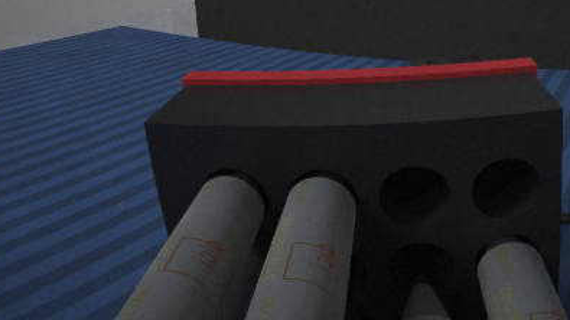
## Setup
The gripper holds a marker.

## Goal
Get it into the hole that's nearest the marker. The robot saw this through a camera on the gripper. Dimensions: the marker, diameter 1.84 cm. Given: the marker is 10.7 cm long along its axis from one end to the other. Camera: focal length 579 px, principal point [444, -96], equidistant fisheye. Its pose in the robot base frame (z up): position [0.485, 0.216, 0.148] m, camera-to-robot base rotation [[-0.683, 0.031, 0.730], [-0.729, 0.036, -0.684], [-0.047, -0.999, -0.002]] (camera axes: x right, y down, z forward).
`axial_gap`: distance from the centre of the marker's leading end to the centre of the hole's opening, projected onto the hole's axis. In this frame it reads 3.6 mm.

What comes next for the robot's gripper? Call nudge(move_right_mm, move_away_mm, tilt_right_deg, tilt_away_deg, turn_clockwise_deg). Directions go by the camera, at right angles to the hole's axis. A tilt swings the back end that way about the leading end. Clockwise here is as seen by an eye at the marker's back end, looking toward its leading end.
nudge(0.0, 0.1, 0, 0, 0)
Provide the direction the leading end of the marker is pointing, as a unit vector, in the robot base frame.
[0.78, -0.62, 0.00]
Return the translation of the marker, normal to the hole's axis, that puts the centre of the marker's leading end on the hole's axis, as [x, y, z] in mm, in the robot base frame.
[0.0, 0.0, -0.1]
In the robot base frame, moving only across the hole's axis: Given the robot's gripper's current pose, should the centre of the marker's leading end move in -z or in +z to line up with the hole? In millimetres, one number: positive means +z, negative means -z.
-0.1
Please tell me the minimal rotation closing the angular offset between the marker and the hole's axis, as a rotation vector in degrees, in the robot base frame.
[0, 0, 0]
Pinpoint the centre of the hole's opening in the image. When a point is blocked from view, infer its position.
[420, 269]
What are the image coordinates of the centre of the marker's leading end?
[421, 276]
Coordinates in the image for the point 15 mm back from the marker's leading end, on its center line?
[424, 308]
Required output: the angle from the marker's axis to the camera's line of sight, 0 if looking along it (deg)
37°
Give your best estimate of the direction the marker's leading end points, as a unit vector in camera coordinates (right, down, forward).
[-0.08, 0.00, 1.00]
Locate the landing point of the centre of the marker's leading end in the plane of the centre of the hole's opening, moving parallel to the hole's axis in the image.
[420, 269]
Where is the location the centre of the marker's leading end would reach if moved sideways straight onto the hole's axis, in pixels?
[421, 276]
